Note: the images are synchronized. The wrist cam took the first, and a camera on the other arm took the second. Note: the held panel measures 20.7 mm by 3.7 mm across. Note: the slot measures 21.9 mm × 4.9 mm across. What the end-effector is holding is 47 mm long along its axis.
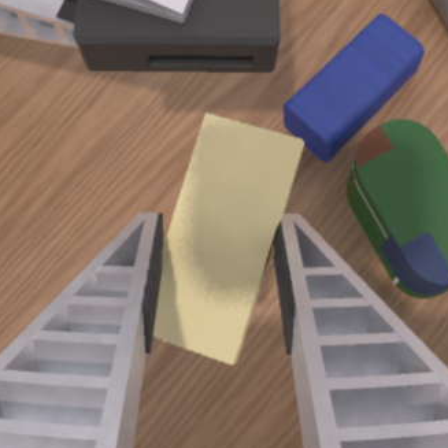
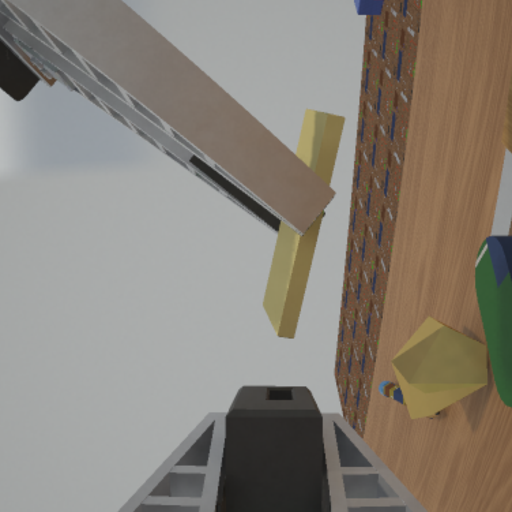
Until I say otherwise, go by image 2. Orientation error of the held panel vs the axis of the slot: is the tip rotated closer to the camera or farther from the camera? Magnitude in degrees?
17° farther
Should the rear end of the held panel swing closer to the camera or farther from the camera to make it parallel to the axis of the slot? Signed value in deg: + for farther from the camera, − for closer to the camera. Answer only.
17
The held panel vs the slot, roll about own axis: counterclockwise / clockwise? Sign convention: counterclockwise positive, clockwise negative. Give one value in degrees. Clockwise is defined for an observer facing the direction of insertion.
12
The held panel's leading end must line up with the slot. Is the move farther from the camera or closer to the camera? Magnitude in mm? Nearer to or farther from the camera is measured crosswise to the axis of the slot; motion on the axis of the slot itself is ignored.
11 mm closer
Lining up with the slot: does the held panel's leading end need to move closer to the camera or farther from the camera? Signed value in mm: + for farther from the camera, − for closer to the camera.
-11
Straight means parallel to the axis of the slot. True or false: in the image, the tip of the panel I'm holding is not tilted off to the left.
False
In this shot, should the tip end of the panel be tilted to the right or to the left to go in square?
It should be tilted to the right.
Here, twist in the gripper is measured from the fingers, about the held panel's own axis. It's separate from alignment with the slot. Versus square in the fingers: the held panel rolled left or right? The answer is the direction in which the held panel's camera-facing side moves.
right
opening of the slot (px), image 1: [201, 61]
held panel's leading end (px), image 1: [255, 127]
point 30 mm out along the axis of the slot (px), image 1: [198, 201]
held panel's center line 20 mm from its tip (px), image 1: [225, 221]
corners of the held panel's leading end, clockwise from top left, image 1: [205, 112], [302, 139], [304, 141], [209, 115]
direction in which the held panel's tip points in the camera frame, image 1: [0.29, -0.94, 0.18]
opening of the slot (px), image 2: [280, 393]
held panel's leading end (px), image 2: [277, 321]
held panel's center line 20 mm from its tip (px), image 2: [296, 234]
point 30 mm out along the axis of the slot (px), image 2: [281, 248]
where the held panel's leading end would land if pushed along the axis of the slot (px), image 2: [276, 387]
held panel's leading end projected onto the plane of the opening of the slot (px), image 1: [254, 60]
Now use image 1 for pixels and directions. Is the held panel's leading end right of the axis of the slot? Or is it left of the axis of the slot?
right
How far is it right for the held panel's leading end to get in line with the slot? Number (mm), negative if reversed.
-11
